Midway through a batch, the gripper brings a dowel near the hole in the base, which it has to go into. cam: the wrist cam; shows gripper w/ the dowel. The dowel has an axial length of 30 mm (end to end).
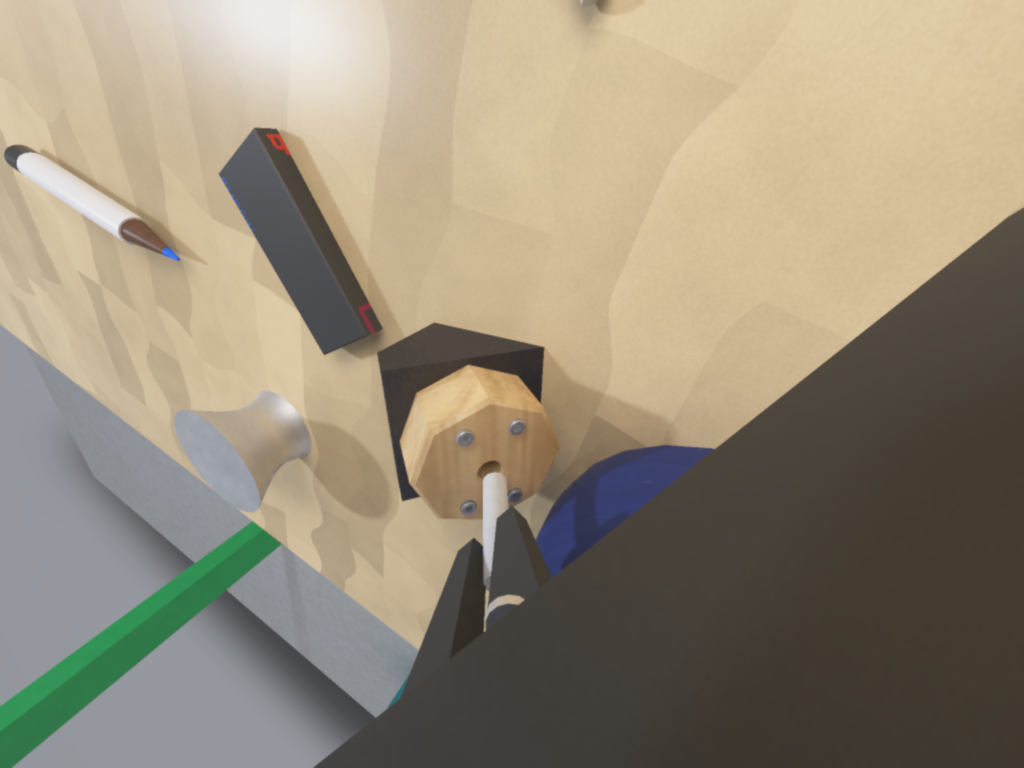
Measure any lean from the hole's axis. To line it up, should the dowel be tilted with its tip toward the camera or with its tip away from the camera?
Tilt it 5.5° with its tip toward the camera.
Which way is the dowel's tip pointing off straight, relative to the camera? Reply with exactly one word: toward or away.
away
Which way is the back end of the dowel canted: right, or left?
It's canted left.
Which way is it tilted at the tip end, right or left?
right
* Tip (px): [494, 481]
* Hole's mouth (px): [490, 472]
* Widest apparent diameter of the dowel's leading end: 24 px
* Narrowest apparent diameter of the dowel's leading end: 17 px
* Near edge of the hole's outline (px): [486, 464]
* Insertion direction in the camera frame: [-0.36, -0.47, 0.81]
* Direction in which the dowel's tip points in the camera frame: [-0.06, -0.50, 0.86]
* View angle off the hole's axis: 44.9 deg
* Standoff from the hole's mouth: 3.9 mm
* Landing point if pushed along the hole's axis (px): [490, 472]
